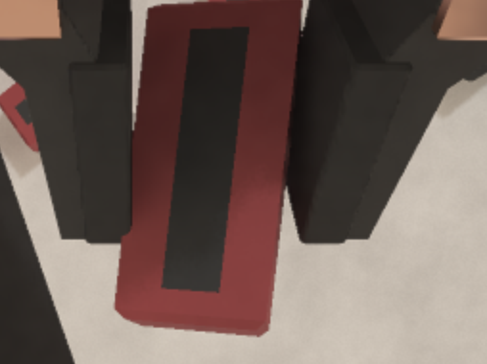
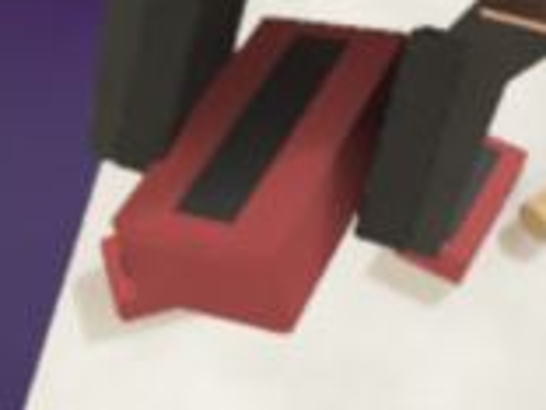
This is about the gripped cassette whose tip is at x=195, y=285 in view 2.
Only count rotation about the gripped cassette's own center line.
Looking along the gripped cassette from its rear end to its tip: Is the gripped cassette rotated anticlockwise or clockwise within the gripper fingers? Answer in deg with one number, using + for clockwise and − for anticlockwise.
15
